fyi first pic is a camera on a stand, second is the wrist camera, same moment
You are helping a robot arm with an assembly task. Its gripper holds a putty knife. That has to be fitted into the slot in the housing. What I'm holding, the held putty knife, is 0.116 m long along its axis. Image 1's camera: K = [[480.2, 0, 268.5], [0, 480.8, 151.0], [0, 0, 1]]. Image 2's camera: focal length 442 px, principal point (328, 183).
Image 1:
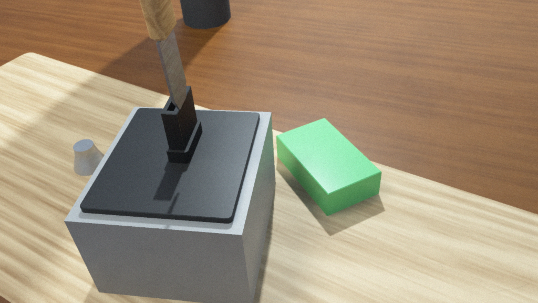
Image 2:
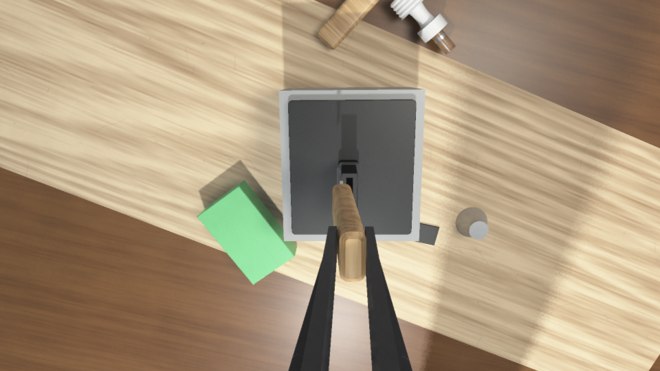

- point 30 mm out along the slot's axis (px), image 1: (166, 51)
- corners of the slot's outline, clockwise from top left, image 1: (178, 87), (185, 87), (173, 111), (166, 110)
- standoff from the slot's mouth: 4.1 mm
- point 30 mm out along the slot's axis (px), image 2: (351, 210)
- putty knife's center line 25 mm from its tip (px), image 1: (172, 63)
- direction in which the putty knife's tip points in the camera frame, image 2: [-0.03, -0.24, 0.97]

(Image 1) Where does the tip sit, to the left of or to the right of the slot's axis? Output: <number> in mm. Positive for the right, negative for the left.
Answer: 2.9

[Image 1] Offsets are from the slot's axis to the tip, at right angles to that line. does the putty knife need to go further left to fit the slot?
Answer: yes
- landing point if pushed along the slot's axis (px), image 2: (337, 180)

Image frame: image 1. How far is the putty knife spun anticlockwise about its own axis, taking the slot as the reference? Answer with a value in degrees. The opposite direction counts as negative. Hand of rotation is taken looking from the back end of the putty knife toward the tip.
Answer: 0
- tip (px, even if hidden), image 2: (337, 182)
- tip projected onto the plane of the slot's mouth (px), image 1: (183, 109)
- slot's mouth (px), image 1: (176, 98)
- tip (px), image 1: (182, 103)
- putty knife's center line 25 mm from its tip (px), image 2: (339, 192)

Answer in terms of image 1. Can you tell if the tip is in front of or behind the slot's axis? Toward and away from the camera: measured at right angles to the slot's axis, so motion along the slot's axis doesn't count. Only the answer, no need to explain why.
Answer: in front

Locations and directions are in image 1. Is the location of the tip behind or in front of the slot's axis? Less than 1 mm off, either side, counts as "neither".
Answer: in front

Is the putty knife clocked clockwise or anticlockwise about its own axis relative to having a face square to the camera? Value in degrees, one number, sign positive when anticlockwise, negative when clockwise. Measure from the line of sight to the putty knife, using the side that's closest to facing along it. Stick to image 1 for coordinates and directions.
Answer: -24
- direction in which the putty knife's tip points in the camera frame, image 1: [0.10, 0.76, 0.64]
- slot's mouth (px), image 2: (349, 196)

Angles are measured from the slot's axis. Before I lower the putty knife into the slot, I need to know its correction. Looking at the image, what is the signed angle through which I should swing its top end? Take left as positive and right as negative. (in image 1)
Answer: -2°

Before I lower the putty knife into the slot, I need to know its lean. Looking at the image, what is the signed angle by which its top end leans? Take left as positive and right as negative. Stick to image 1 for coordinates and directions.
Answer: 2°

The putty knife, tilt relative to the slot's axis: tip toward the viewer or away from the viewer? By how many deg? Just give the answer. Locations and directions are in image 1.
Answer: 1° toward

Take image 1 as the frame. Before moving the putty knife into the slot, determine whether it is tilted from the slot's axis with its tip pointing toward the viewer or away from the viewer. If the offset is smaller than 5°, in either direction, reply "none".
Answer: none

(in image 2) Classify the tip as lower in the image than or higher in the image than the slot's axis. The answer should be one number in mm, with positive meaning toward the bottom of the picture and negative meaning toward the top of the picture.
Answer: -10.0
